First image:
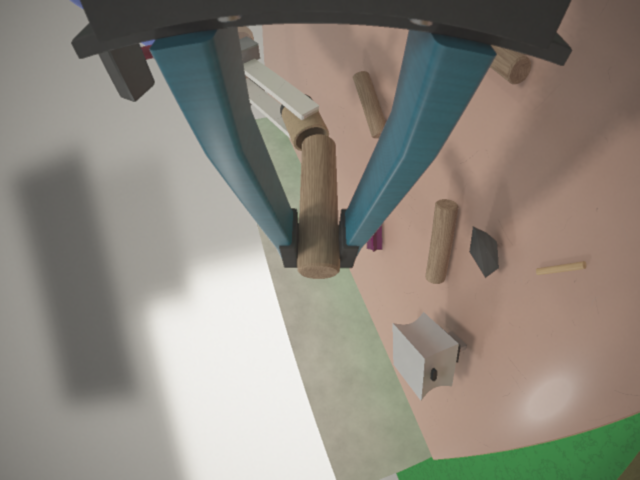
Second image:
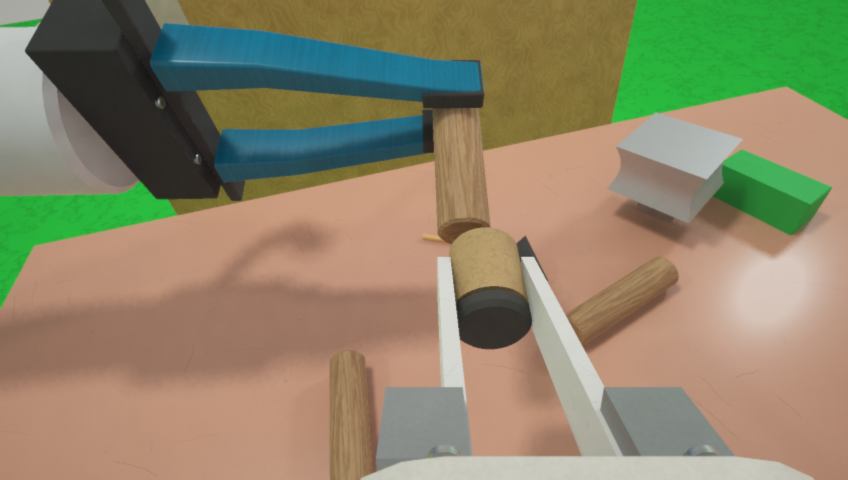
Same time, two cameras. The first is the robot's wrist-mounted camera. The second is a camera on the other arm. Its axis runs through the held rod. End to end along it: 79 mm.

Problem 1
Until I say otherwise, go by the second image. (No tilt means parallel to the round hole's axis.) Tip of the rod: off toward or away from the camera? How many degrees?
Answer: Away, 19°

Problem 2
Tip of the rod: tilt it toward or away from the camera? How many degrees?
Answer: Toward, 19°

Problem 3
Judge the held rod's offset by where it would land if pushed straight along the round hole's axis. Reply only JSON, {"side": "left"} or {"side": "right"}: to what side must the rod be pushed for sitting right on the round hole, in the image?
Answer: {"side": "right"}

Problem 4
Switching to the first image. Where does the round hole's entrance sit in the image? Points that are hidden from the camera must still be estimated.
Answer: (311, 138)

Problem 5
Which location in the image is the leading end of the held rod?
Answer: (318, 144)

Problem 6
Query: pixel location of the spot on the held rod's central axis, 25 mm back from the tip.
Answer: (318, 178)

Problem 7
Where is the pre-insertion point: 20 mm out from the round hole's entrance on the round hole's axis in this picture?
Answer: (322, 162)

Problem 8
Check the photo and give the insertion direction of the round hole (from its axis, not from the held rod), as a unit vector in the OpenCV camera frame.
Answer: [-0.33, -0.86, 0.39]

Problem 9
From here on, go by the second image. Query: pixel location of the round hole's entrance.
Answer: (483, 252)

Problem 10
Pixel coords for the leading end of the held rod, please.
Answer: (464, 234)

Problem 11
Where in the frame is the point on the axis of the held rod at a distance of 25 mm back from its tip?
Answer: (460, 179)

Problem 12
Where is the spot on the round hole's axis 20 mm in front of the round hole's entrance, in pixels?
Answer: (478, 216)

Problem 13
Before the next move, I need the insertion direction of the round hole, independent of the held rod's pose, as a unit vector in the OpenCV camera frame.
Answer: [0.00, 0.67, -0.74]

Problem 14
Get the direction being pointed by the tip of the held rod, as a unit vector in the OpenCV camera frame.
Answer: [0.03, 0.88, -0.48]

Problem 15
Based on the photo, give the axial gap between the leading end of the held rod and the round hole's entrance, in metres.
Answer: 0.0110

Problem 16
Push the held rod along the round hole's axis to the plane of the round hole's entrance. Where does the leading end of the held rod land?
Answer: (466, 254)

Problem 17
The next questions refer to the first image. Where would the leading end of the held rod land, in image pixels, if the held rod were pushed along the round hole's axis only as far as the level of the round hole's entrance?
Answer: (312, 132)
